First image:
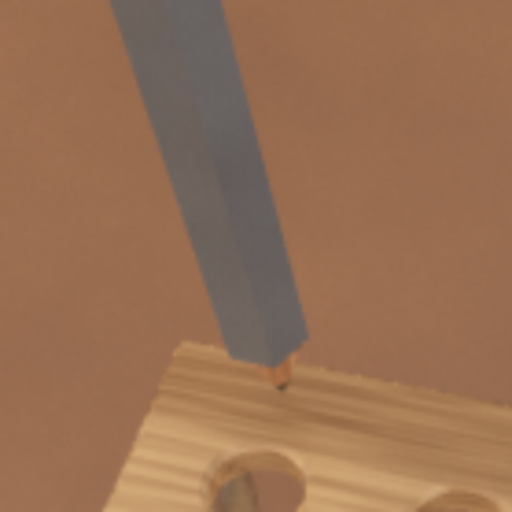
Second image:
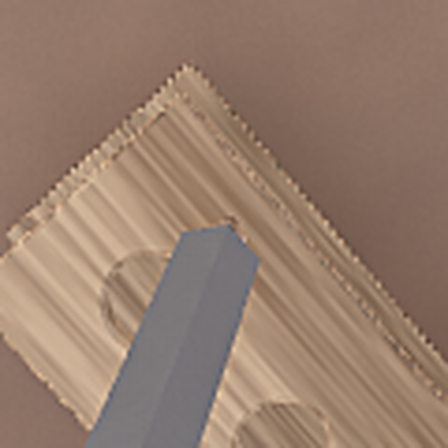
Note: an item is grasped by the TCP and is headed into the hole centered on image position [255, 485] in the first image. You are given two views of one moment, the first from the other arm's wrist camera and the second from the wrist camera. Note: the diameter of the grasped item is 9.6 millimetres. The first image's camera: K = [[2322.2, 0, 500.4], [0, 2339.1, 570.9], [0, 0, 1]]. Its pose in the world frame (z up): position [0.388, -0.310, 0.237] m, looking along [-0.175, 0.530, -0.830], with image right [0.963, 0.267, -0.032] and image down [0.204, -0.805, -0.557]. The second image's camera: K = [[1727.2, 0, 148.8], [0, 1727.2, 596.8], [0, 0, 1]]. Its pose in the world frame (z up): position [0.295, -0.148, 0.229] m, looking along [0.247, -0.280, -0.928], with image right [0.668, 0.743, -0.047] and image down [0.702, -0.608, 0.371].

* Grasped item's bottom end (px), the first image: (282, 387)
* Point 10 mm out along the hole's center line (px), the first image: (244, 427)
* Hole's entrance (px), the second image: (153, 303)
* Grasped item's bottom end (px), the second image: (231, 221)
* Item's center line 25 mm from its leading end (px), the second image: (197, 311)
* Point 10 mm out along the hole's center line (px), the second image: (148, 323)
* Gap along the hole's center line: 1 mm
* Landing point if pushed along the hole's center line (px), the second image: (231, 220)
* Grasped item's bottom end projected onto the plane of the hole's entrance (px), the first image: (283, 392)
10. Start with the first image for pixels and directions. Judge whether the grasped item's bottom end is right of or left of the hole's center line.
Right
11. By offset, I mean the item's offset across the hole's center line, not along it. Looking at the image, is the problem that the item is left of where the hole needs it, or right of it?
It's right of it.
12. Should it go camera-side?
Yes.
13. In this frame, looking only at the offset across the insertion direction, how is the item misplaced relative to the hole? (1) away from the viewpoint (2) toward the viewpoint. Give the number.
1
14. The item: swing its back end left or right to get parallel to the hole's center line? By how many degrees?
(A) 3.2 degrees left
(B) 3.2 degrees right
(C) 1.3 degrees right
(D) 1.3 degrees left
B
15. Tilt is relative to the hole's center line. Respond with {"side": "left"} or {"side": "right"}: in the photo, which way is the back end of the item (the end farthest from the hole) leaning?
{"side": "left"}
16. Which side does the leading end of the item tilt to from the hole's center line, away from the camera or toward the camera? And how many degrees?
11.9 degrees away
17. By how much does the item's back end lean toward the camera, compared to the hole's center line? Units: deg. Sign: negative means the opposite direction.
11.9
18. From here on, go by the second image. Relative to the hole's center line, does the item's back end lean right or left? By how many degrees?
7.2 degrees left
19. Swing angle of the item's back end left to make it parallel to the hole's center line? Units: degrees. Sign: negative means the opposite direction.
-7.2
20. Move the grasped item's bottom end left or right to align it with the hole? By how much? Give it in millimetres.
8 mm left
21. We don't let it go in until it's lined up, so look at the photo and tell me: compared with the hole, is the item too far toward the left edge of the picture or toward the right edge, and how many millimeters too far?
Toward the right edge, 8 mm
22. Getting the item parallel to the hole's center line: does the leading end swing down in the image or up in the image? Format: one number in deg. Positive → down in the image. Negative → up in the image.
9.9
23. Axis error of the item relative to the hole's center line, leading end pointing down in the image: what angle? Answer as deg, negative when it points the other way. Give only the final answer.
-9.9
